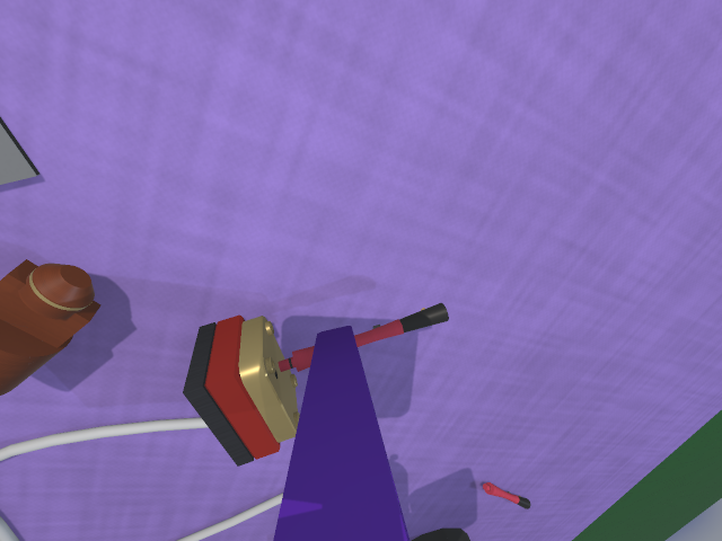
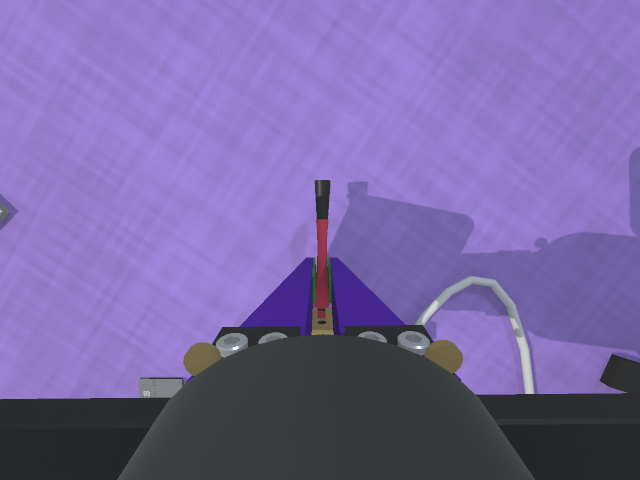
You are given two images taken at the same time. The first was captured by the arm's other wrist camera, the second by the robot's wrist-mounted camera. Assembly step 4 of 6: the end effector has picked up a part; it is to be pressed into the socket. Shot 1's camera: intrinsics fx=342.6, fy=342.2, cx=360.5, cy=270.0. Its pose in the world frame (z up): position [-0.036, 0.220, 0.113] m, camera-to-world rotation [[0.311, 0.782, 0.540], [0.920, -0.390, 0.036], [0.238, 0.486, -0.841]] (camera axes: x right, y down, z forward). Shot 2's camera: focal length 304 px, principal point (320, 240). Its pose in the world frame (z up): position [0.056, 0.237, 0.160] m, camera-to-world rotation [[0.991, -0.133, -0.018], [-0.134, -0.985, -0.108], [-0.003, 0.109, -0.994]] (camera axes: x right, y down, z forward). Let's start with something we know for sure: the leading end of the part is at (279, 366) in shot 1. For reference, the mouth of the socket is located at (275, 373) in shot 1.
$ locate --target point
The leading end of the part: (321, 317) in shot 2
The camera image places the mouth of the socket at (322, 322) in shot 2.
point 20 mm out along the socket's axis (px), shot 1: (330, 355)
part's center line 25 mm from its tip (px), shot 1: (346, 344)
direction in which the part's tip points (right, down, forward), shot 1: [-0.95, 0.29, -0.13]
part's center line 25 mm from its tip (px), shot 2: (321, 265)
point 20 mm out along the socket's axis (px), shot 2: (321, 280)
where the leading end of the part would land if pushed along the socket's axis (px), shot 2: (321, 320)
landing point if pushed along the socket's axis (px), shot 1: (275, 368)
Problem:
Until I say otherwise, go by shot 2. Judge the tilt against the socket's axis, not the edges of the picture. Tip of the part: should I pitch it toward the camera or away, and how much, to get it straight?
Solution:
Away, 2°
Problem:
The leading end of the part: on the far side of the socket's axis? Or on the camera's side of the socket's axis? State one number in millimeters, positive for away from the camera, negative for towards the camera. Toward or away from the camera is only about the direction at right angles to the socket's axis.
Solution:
2.3
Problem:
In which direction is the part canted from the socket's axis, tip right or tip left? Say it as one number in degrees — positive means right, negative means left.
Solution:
-1
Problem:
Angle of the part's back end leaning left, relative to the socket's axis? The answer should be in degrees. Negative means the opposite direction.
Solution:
-1
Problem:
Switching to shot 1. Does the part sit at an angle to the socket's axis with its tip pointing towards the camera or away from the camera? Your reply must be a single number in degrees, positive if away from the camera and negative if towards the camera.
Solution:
-2
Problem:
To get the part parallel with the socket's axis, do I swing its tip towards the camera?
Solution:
no
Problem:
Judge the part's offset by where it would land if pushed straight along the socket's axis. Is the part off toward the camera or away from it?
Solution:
away
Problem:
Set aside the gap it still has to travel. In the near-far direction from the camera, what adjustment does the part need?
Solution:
Move it nearer the camera.
